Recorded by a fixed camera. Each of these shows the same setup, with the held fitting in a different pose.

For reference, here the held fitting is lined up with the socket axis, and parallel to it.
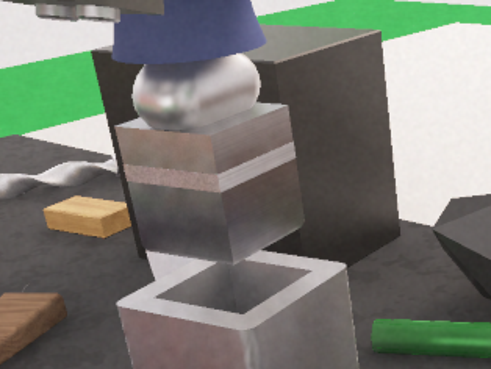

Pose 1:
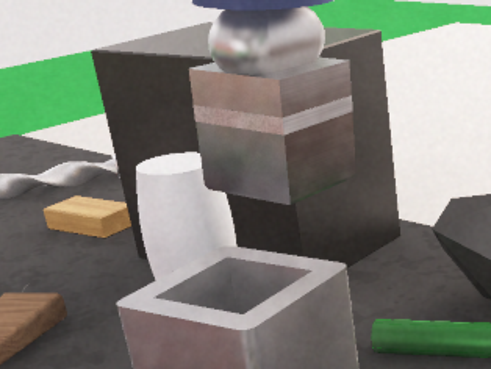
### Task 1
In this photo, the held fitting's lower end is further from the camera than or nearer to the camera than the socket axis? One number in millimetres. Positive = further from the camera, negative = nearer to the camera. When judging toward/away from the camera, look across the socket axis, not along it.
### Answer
16.3

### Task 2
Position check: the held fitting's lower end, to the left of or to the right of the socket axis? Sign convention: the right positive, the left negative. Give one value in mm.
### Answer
14.4
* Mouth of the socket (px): [234, 283]
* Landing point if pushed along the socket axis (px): [292, 250]

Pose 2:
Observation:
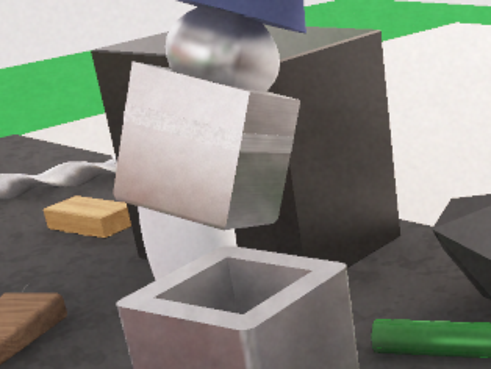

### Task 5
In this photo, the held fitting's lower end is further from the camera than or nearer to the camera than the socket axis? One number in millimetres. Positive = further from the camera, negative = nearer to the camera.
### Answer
-5.2

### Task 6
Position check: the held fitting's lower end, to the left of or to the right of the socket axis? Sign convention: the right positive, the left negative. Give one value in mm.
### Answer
-4.7

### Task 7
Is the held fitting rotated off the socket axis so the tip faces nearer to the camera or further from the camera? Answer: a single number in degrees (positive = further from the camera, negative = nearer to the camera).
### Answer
-8.1
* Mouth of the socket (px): [234, 283]
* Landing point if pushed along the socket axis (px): [215, 295]

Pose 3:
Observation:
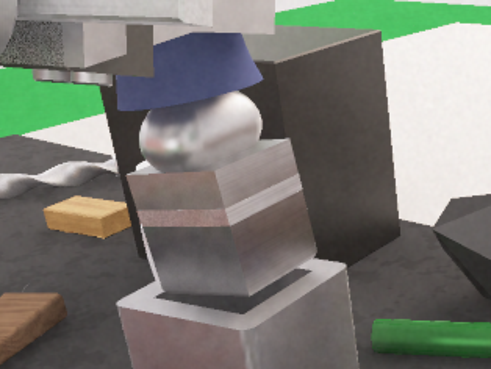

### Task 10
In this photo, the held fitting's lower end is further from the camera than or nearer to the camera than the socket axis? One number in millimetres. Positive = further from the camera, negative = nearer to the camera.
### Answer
0.5

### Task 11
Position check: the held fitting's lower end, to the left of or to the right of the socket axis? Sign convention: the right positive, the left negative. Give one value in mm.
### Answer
2.1

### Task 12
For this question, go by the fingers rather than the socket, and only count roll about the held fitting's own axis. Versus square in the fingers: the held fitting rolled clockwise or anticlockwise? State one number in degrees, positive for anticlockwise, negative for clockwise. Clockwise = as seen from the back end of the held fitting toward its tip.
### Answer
0.0

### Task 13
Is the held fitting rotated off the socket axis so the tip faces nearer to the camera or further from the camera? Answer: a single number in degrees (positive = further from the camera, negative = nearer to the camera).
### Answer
-5.0
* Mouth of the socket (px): [234, 283]
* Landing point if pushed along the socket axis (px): [243, 281]

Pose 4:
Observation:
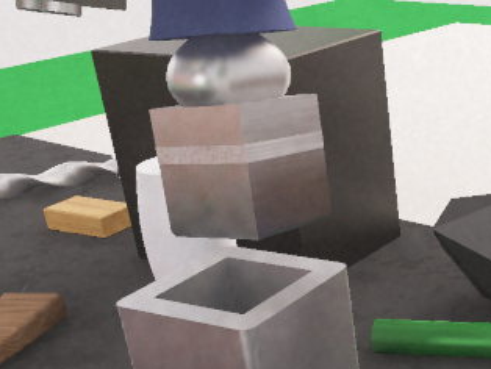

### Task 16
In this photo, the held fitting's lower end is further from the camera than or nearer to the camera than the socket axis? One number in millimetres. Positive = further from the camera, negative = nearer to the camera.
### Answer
1.4

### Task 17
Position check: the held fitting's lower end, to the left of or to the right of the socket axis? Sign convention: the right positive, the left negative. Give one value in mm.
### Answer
6.4

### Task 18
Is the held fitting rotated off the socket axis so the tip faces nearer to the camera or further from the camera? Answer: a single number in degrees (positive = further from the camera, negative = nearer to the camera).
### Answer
-9.7
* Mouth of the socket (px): [234, 283]
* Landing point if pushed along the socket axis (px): [262, 277]
